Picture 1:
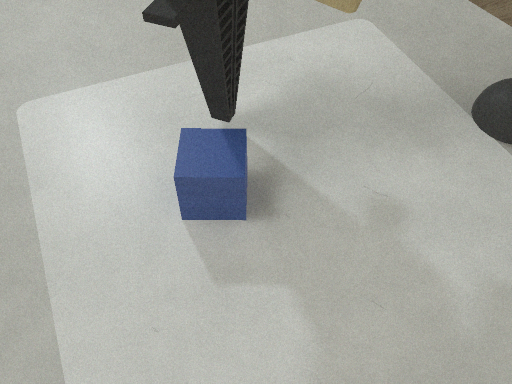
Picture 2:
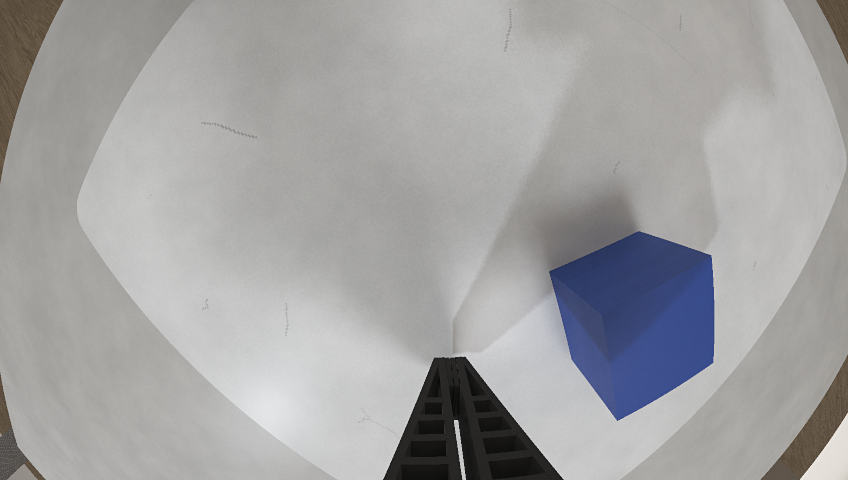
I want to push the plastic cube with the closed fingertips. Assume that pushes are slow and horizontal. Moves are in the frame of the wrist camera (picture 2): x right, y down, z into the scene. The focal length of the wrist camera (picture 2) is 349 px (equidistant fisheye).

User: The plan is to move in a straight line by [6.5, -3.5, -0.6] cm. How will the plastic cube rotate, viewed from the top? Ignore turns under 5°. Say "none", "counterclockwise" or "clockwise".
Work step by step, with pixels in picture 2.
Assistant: The push goes from [449, 374] to [622, 278].
In picture 2, it goes mostly right.
The center of mass is at [634, 317]. Projected to the push's height, it's at [620, 307].
The push's line passes above the center of mass.
Pushing right, above the center of mass, turns it clockwise.
Answer: clockwise

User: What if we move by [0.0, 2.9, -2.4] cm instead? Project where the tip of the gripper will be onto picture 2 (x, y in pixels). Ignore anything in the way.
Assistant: [452, 473]

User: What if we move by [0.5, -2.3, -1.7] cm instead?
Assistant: [470, 326]

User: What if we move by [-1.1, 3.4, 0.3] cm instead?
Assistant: [420, 444]
